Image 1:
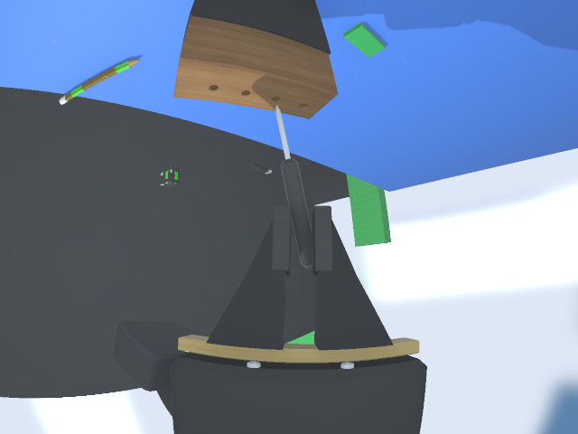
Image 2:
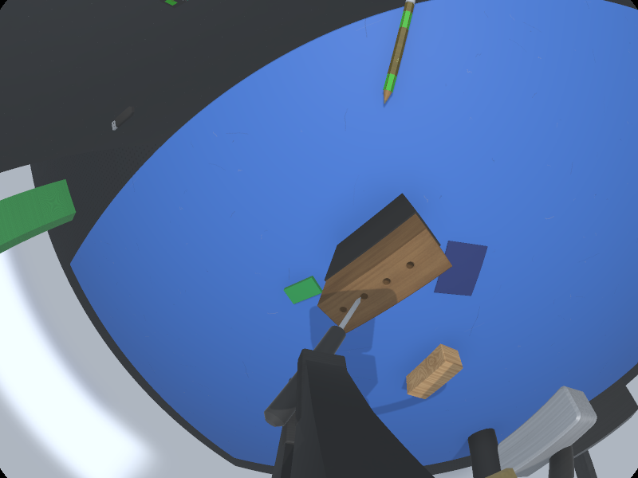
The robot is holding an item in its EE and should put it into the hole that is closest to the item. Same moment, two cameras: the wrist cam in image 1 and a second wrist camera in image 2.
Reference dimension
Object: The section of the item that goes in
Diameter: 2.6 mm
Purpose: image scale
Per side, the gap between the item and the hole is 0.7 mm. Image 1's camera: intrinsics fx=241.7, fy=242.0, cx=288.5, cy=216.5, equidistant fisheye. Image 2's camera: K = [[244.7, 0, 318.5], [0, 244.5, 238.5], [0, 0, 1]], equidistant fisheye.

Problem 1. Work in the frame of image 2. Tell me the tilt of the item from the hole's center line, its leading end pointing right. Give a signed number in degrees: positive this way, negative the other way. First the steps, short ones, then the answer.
Leading end at [360, 297]
50 mm back along its center line: [316, 362]
If it were straight, that would be at [352, 368]
The difference has a component of 36.5 px left
At about 2.58 px/mm, that's 36.5 / 2.58 = 14.1 mm
Its tail end leans asin(14.1 / 50) = 16° that way, so its leading end points right
So: 16
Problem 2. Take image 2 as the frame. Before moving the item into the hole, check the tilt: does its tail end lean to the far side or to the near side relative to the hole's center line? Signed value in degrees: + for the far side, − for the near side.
2
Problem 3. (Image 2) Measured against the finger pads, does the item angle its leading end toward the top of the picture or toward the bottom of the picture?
up
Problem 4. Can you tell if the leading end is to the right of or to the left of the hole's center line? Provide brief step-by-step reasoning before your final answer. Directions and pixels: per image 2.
Leading end at [360, 297], hole at [364, 296]
Gap along the axis ≈ 1.8 mm
Pushed straight in, it lands at [360, 295]
Its miss has a component of 3.6 px left
Scale that way ≈ 1.81 px/mm
Offset = 3.6 / 1.81 = 2.0 mm
So: left
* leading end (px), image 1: [276, 105]
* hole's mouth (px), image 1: [276, 99]
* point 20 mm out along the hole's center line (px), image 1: [278, 134]
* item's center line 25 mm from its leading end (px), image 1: [286, 153]
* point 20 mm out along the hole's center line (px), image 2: [362, 319]
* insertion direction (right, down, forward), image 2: [0.20, -0.34, 0.92]
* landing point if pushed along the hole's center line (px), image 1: [276, 102]
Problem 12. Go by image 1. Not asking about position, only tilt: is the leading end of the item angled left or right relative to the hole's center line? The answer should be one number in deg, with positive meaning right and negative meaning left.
-7
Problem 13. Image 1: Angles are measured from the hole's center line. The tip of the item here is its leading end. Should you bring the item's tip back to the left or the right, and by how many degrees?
The right, 7°
